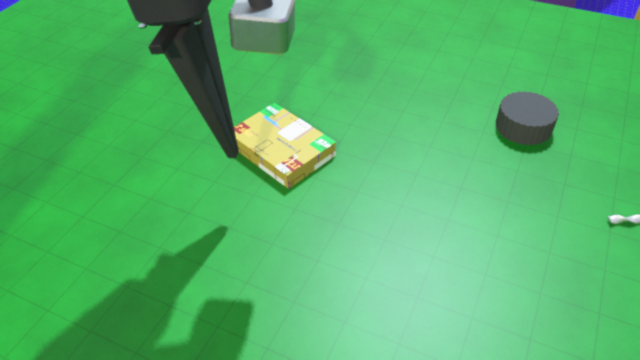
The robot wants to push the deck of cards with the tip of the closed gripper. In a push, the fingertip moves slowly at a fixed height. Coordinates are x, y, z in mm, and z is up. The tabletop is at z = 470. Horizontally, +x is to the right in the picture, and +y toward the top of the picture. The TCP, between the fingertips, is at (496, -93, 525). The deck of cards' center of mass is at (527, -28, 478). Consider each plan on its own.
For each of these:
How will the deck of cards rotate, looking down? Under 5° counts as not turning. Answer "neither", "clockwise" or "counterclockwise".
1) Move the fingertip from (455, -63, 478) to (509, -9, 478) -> clockwise
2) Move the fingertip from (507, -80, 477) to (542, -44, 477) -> counterclockwise
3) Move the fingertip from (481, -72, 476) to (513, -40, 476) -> neither
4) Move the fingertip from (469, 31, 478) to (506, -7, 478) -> neither
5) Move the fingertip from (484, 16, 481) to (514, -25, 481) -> counterclockwise
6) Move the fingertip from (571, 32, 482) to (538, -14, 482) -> neither
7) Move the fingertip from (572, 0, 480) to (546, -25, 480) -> clockwise
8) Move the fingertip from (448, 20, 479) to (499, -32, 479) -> counterclockwise
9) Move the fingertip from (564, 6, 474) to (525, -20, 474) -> counterclockwise
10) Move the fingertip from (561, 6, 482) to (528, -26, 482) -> neither
